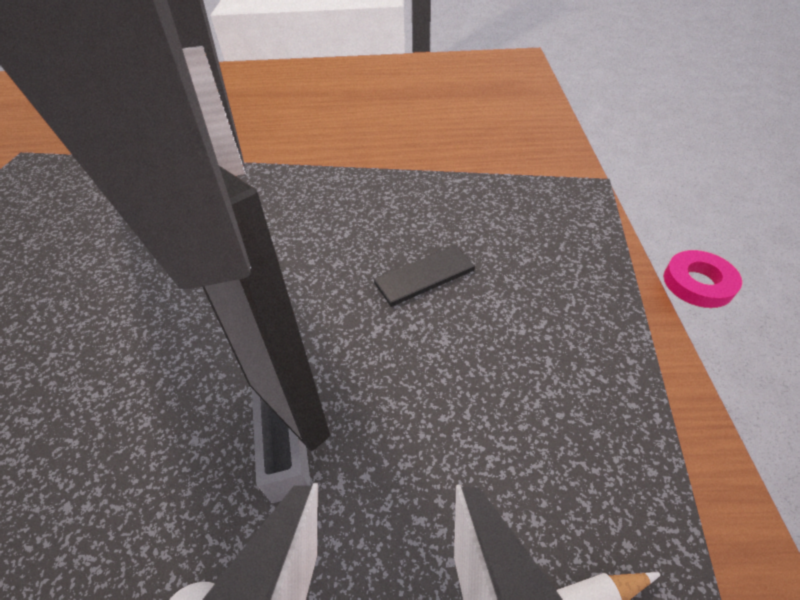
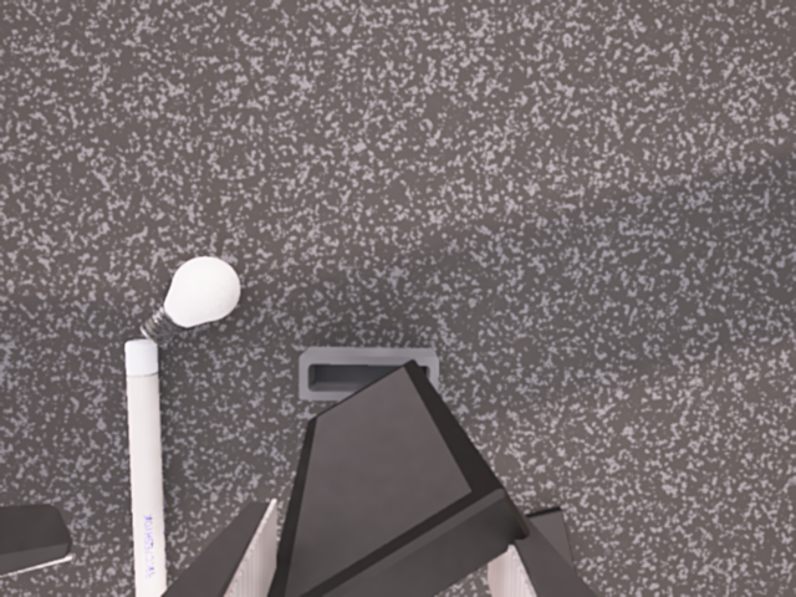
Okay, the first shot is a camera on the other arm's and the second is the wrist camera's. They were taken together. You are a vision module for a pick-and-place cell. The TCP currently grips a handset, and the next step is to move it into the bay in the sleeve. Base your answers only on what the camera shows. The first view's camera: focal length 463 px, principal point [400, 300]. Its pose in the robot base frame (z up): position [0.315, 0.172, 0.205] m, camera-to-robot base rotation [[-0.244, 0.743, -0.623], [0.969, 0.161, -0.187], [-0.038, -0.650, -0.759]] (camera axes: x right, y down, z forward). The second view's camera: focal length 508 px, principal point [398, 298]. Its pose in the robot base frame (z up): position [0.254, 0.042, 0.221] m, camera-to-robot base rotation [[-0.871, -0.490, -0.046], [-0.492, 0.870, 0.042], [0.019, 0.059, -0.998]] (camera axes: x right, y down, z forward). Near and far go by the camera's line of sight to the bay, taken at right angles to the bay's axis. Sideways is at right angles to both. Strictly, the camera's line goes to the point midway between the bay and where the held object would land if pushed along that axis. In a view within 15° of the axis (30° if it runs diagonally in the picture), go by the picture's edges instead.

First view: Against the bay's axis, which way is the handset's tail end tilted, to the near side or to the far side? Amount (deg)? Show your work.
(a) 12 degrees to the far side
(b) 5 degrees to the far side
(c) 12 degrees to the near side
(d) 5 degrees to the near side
If it were straight, the handset would be seen about 31° from end-on
It's seen about 36° from end-on
Its tail end leans 36 - 31 = 5° to the far side, so its leading end points to the near side
Answer: b

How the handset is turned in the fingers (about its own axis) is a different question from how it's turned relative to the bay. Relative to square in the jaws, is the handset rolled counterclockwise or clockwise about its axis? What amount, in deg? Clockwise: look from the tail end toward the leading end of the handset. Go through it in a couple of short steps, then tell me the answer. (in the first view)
Across its leading end, its midline runs from [279, 415] to [295, 403]
Square in the fingers, that would run from [278, 411] to [297, 407]
So it's rolled about 31° counterclockwise
Answer: Counterclockwise, 31 degrees

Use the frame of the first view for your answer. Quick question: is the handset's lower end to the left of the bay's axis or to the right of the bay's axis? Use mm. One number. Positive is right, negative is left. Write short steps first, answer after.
Leading end at [287, 409], bay at [274, 418]
Gap along the axis ≈ 5.9 mm
Pushed straight in, it lands at [290, 415]
Its miss has a component of 16.0 px right
Scale that way ≈ 2.32 px/mm
Offset = 16.0 / 2.32 = 6.9 mm
Answer: 6.9

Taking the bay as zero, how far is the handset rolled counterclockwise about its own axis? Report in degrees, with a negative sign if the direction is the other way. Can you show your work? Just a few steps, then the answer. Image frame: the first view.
Across its leading end, its midline runs from [279, 415] to [295, 403]
Matched to the bay, that would run from [278, 411] to [297, 407]
So it's rolled about 31° counterclockwise
Answer: 31

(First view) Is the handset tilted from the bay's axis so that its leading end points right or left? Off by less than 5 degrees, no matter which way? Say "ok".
ok
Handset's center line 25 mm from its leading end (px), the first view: [274, 376]
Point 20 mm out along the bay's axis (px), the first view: [262, 396]
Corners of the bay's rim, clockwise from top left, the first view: [258, 375], [282, 369], [292, 468], [264, 475]
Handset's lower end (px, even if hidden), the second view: [367, 399]
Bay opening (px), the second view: [369, 378]
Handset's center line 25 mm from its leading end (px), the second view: [370, 418]
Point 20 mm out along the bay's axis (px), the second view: [367, 390]
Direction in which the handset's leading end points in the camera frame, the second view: [-0.10, -0.07, 0.99]
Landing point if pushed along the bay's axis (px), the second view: [367, 396]
